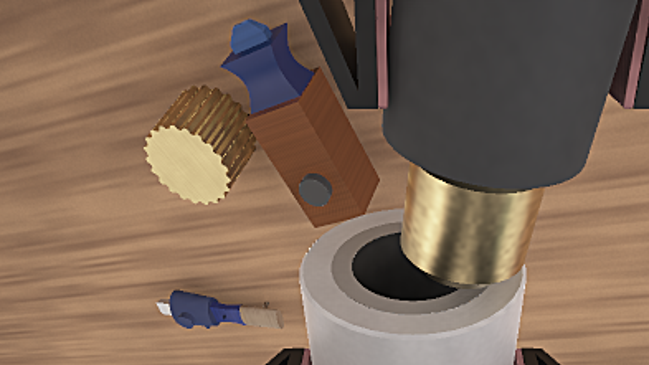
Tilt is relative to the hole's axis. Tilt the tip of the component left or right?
Right
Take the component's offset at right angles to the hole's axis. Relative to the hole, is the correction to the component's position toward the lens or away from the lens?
Away from the lens
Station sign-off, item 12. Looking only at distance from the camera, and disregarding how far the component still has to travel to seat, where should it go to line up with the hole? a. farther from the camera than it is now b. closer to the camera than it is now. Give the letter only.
a
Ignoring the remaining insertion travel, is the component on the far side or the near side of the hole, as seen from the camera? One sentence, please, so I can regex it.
It is on the near side.
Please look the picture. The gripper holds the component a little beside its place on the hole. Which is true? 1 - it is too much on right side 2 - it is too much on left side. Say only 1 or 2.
1
